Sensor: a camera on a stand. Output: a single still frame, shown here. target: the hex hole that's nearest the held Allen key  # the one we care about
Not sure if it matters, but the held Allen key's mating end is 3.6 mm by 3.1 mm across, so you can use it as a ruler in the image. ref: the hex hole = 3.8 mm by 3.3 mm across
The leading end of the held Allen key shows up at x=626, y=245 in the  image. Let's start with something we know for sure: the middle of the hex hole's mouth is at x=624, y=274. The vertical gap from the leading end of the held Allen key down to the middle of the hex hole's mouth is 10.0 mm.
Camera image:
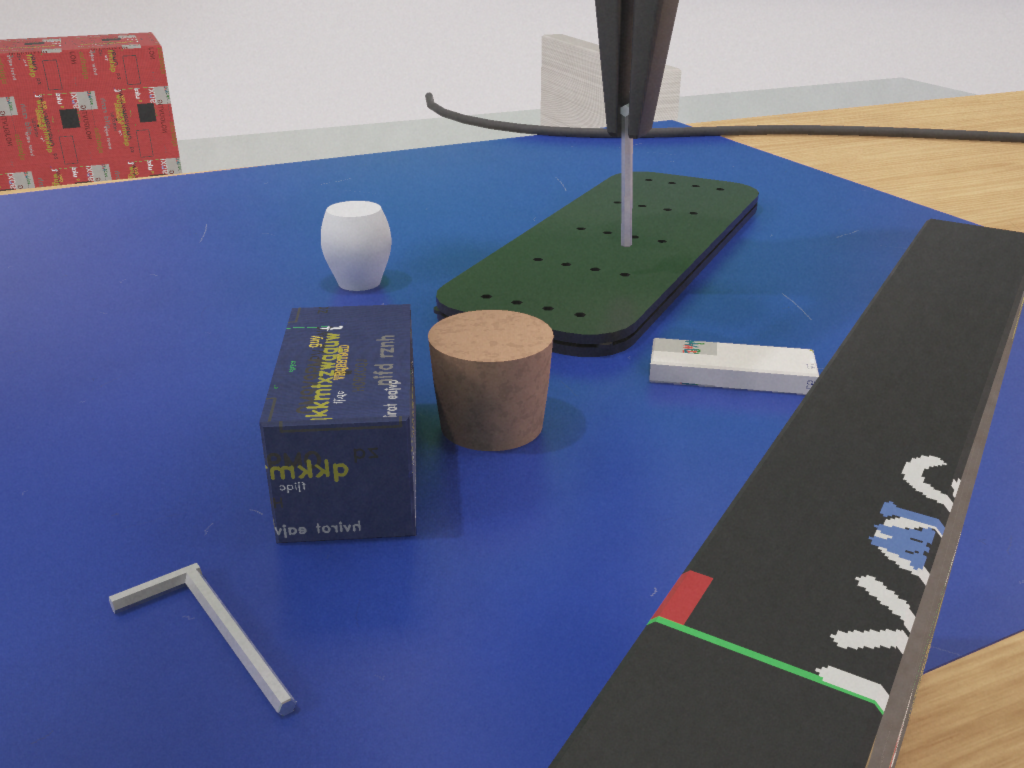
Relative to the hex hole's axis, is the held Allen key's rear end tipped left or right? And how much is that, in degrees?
left, 3 deg
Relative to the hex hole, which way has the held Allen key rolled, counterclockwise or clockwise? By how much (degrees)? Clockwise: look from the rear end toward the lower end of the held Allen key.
Hard to tell from this view: probably between 16 deg clockwise and 28 deg counterclockwise. I'd look again from closer, or from another side.
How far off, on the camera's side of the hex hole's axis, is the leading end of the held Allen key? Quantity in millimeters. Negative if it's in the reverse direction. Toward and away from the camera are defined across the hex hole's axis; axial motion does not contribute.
-1
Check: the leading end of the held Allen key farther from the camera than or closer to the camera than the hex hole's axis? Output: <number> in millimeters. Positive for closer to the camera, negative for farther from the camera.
-1
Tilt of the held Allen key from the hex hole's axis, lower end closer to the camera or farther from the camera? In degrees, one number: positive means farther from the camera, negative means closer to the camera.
-1
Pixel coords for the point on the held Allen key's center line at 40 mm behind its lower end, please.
x=627, y=123
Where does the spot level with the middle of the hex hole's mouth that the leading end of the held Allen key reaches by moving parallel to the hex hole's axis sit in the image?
x=624, y=273
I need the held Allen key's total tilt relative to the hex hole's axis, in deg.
3 deg
